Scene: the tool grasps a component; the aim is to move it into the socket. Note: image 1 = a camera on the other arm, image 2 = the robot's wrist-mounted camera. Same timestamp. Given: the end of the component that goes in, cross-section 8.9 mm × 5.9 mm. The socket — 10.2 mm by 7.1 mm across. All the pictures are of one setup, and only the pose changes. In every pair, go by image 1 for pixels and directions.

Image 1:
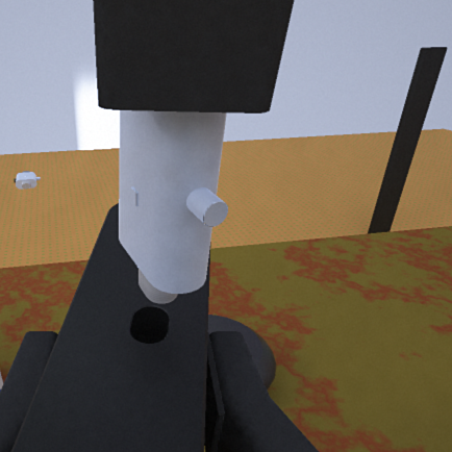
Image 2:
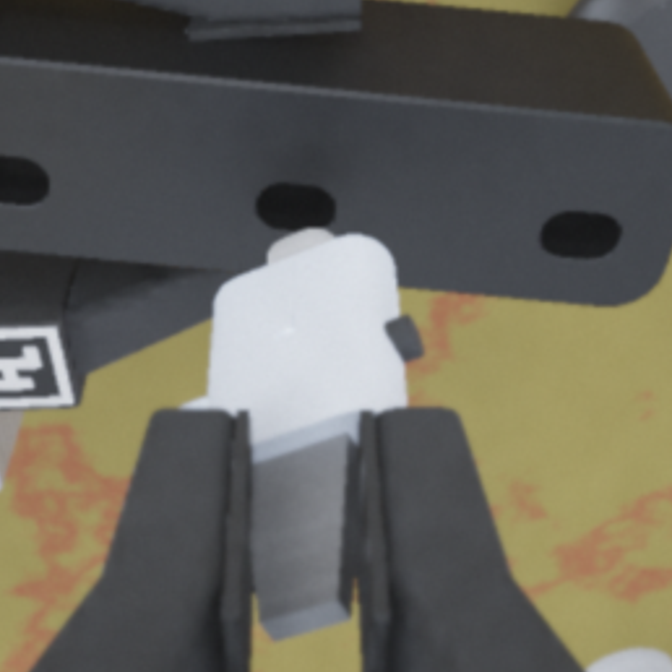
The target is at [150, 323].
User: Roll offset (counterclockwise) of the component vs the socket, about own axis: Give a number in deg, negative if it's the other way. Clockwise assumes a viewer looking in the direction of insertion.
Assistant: 31.5
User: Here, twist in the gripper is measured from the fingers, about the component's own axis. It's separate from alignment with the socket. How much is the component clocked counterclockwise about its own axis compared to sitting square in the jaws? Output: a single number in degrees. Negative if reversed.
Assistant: 25.6
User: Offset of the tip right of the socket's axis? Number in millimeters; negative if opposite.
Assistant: 1.2
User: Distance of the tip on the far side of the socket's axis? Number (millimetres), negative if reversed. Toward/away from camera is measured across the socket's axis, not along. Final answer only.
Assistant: 1.1
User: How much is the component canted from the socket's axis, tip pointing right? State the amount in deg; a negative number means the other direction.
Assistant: -0.9
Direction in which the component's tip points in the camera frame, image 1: [0.00, 0.79, 0.61]
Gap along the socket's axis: 7.7 mm

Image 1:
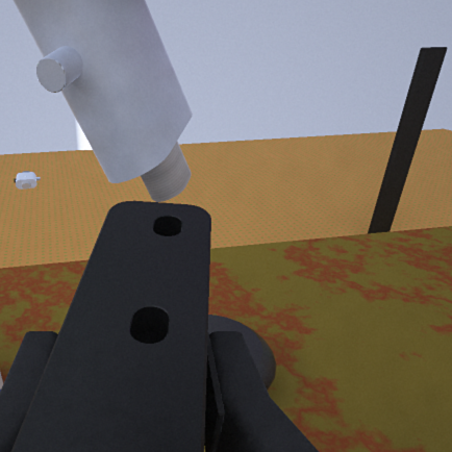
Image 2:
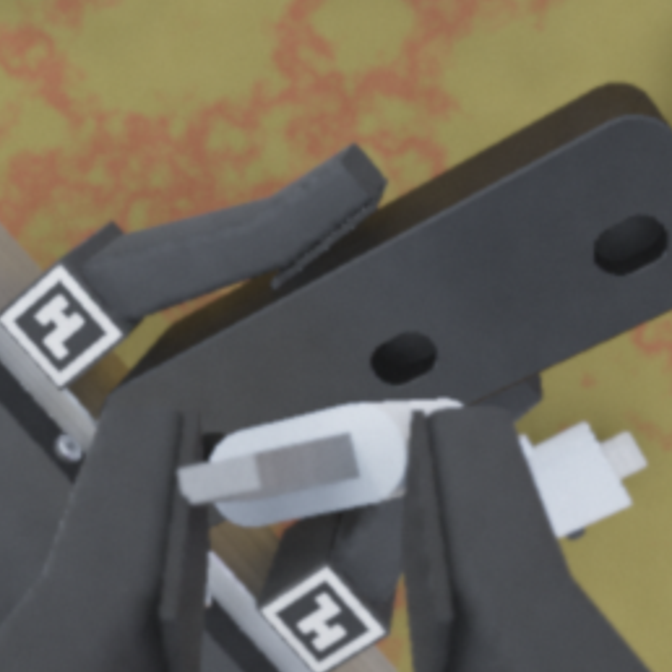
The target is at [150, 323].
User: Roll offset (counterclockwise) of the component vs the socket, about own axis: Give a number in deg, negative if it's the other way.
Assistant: -11.6
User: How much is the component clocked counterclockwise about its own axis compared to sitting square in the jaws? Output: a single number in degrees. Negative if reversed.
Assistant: 12.8
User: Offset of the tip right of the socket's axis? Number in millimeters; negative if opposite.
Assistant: 2.9
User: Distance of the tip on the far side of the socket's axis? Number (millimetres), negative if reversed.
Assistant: 3.1
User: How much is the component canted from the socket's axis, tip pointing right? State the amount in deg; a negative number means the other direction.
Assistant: 26.4
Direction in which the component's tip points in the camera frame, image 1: [0.45, 0.74, 0.49]
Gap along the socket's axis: 27.2 mm

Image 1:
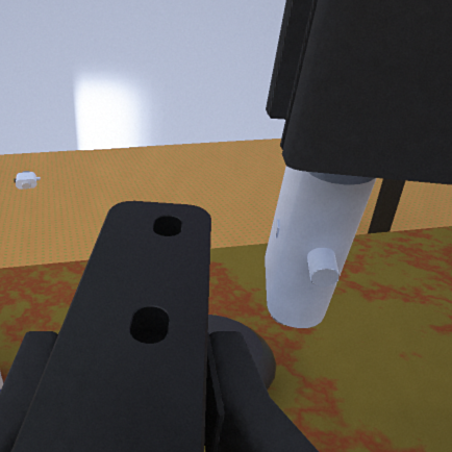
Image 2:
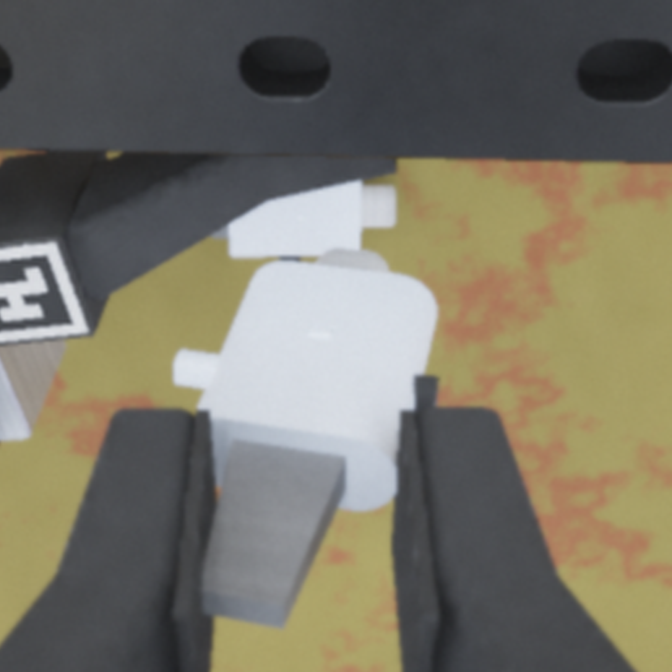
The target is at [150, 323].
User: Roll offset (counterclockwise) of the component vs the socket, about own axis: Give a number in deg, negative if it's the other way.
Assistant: -1.6
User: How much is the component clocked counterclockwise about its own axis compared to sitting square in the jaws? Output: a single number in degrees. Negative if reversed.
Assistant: -0.3
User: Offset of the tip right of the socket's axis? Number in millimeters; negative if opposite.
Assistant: 24.9
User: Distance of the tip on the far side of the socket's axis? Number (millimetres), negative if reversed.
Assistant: 10.1
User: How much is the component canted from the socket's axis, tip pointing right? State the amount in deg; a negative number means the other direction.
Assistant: 1.1
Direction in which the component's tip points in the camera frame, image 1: [0.06, 0.71, 0.70]
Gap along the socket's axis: 0.6 mm

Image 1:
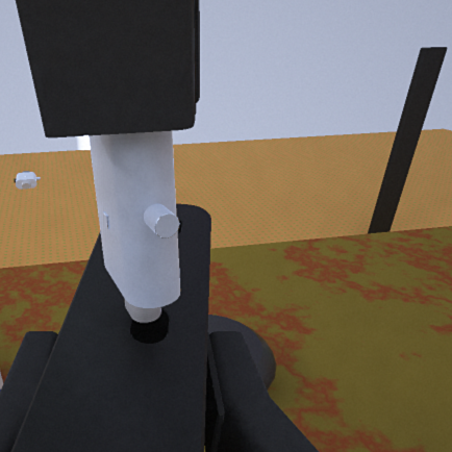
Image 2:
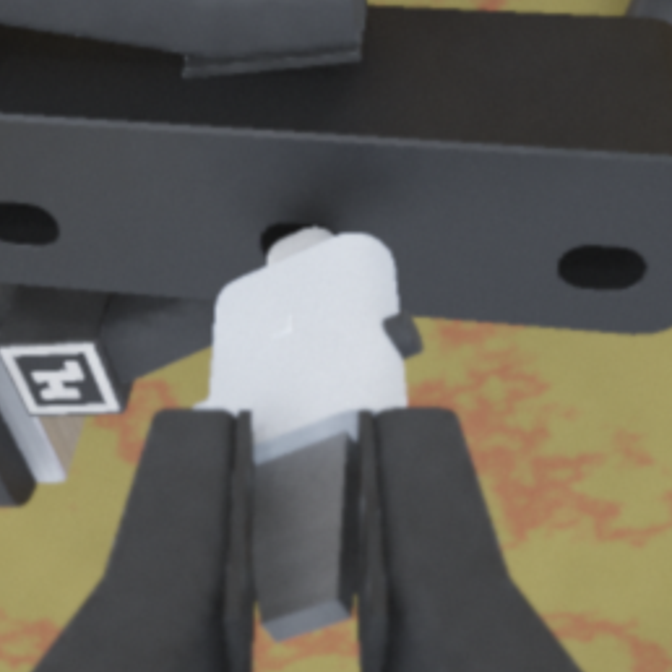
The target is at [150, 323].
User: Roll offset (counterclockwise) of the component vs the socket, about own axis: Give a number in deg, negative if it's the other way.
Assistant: 28.2
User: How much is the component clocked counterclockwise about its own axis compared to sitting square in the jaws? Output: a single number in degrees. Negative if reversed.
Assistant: 28.2
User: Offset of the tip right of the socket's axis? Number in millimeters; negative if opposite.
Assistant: -1.4
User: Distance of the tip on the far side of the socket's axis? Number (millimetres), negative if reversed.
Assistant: 1.0
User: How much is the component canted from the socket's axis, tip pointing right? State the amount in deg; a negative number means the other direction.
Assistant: 5.0
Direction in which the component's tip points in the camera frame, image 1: [0.09, 0.86, 0.51]
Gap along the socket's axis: 2.6 mm

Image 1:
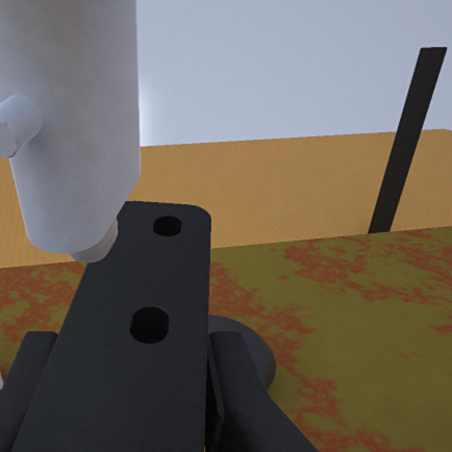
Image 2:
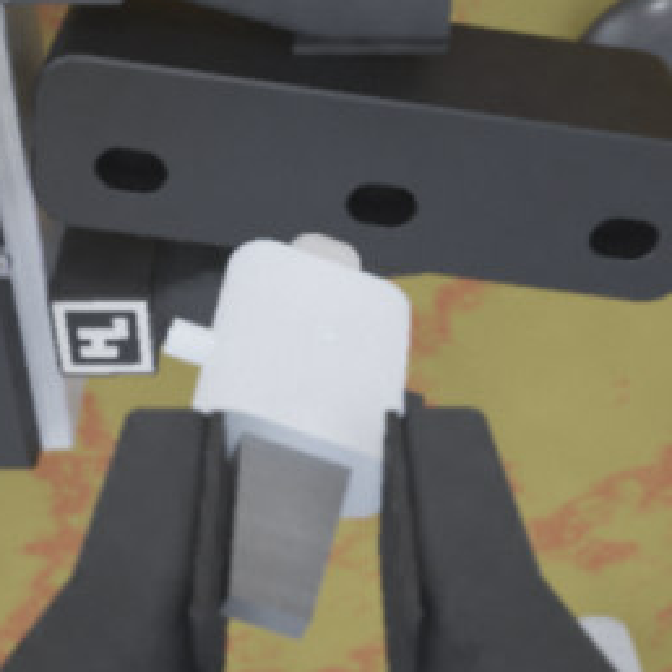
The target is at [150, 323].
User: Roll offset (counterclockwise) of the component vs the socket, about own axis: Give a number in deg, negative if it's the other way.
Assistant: -10.2
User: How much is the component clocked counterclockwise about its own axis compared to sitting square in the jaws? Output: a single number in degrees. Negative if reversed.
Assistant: -20.0
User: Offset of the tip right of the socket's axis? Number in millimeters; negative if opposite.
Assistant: -9.0
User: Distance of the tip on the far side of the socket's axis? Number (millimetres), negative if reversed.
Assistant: -8.7
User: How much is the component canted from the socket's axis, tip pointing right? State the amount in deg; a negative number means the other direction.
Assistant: 1.1
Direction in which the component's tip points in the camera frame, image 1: [0.03, 0.70, 0.71]
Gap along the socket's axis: 24.6 mm
